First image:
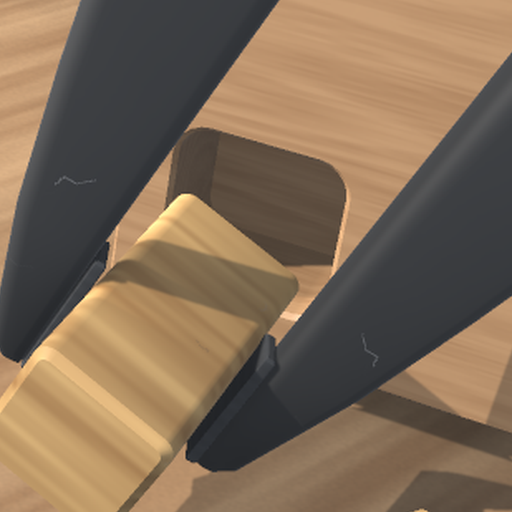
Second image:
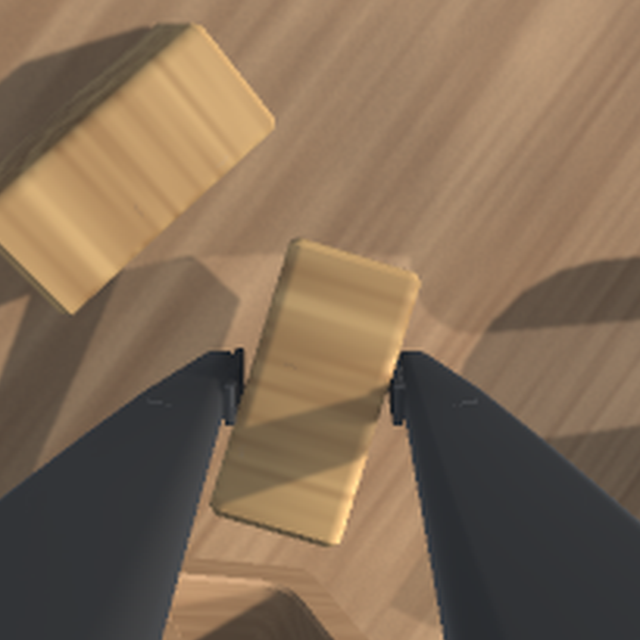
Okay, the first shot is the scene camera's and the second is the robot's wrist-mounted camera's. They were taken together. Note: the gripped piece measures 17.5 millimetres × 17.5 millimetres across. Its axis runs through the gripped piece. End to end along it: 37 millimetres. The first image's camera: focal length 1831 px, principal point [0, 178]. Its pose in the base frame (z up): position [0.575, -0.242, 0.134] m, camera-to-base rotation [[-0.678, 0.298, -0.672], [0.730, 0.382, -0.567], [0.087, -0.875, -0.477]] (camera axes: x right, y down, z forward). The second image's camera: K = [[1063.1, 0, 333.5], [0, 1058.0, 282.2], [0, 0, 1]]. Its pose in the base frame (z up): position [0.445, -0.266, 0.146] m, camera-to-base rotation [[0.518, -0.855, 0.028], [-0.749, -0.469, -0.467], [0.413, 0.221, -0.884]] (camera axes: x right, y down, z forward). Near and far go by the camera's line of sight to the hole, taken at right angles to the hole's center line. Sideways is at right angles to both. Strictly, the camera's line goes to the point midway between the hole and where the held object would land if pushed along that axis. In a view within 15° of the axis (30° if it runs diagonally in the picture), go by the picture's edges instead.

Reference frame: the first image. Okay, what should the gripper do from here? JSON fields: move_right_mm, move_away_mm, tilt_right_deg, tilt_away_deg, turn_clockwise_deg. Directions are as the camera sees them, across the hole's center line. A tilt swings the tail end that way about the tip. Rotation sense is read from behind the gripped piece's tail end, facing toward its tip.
{"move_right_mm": -0.1, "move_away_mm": -0.2, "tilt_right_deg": 1, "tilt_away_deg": -4, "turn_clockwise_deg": -24}
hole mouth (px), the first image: [251, 225]
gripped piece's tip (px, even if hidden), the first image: [210, 278]
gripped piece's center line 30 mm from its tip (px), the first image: [97, 413]
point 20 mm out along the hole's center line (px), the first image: [194, 297]
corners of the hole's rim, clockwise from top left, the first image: [181, 124], [350, 173], [319, 325], [159, 273]
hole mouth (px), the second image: [245, 615]
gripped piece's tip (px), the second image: [273, 515]
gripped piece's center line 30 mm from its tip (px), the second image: [339, 303]
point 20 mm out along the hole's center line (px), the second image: [285, 478]
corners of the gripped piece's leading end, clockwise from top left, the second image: [222, 485], [327, 516], [331, 549], [213, 515]
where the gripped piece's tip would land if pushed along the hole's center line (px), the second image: [244, 614]
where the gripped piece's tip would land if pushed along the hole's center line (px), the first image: [251, 226]
